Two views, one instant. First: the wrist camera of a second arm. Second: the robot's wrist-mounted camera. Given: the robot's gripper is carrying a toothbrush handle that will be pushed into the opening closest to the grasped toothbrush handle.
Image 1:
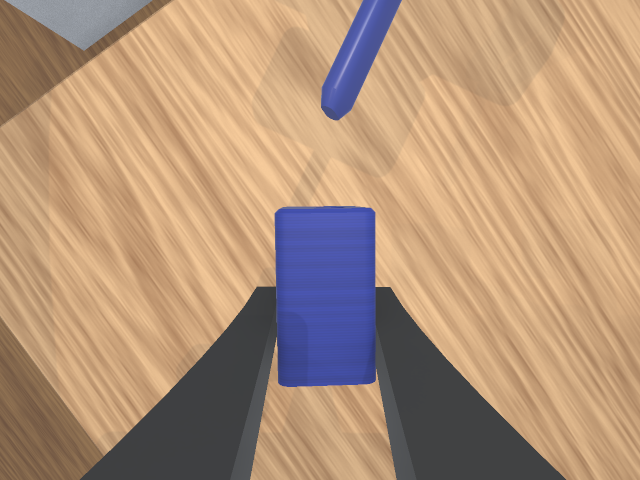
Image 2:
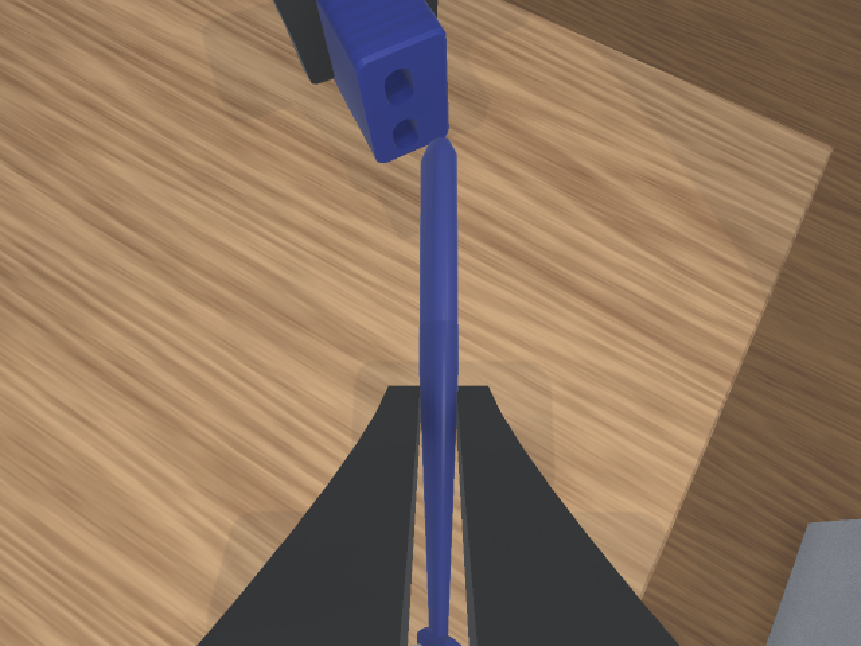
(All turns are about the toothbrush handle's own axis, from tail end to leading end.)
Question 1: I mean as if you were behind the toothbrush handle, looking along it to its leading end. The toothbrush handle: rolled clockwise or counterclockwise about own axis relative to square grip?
clockwise
